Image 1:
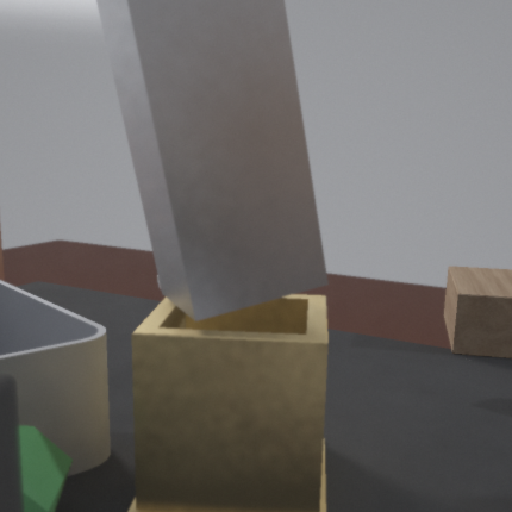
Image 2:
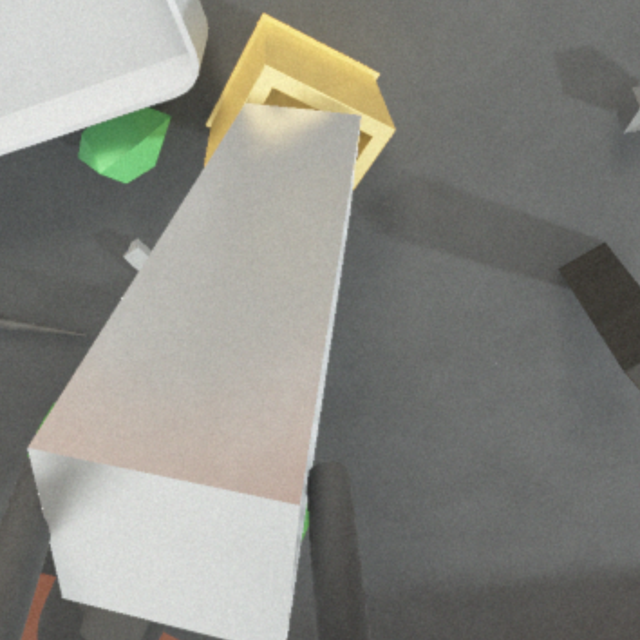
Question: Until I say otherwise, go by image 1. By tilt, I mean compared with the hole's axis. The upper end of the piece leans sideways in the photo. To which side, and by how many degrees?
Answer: Left, 11°
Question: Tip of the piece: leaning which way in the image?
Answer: Right
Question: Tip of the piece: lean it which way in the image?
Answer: Left
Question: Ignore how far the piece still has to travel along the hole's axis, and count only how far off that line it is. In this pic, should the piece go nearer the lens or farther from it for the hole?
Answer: Nearer
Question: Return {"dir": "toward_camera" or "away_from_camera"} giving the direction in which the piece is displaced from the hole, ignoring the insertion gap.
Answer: {"dir": "away_from_camera"}
